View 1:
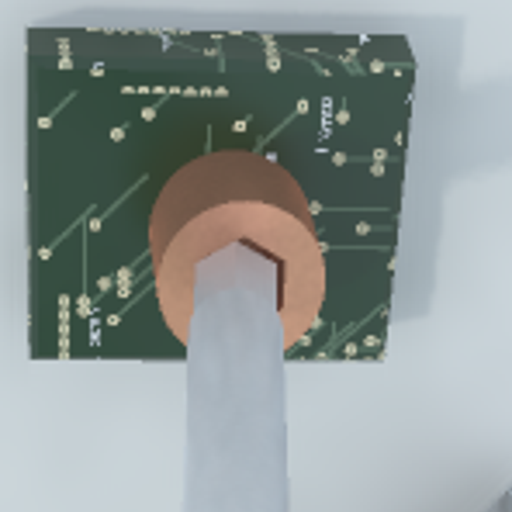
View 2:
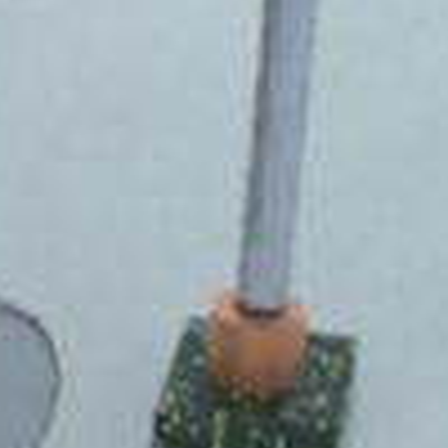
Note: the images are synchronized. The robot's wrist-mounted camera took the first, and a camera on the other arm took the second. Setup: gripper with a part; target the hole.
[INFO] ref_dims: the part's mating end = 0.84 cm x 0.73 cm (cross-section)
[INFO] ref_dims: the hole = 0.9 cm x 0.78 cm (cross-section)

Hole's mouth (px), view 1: (241, 284)
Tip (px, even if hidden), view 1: (235, 283)
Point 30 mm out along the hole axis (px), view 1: (277, 450)
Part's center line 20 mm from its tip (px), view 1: (235, 389)
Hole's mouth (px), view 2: (258, 307)
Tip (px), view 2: (261, 303)
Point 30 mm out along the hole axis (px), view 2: (274, 126)
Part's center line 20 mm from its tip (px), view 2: (273, 180)
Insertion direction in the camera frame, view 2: [-0.07, 0.90, 0.43]
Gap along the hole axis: 0.5 mm
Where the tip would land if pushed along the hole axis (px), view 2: (261, 306)
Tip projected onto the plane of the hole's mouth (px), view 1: (235, 281)
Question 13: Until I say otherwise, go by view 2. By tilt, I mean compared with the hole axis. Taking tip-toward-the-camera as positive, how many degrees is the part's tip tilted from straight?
5 degrees
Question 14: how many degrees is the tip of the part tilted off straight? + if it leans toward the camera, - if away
+5°
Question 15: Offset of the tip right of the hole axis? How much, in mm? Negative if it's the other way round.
0.4
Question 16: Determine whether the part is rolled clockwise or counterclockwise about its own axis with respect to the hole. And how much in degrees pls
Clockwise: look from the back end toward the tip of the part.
3 degrees counterclockwise
